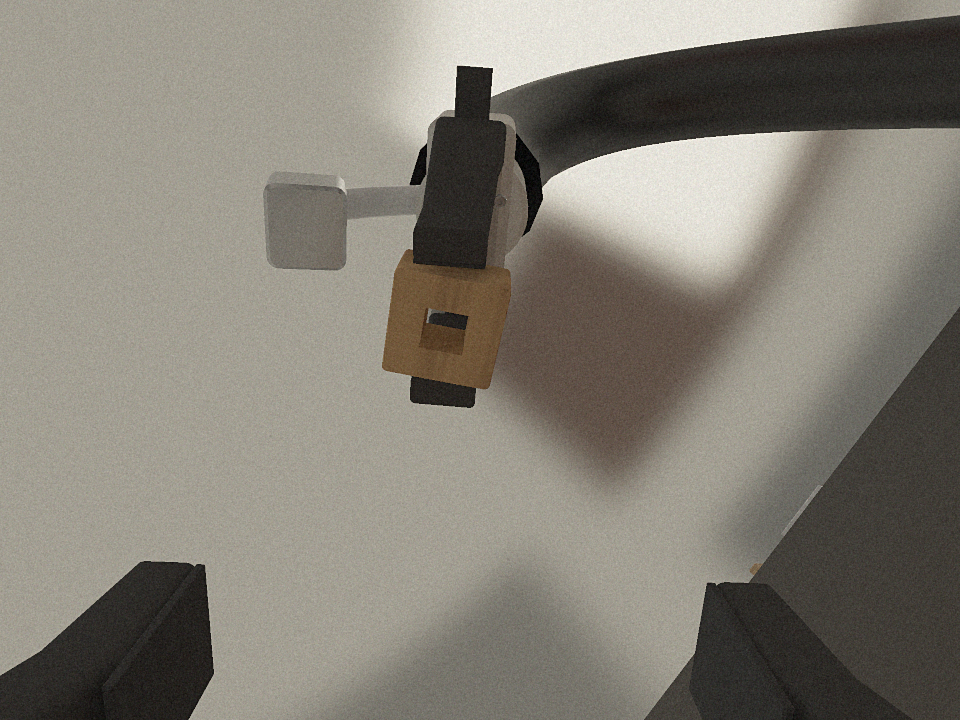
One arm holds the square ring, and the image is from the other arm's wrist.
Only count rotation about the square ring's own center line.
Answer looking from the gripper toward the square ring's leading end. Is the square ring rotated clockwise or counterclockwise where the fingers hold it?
counterclockwise
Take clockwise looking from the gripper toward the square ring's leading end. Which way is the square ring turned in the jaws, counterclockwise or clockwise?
counterclockwise
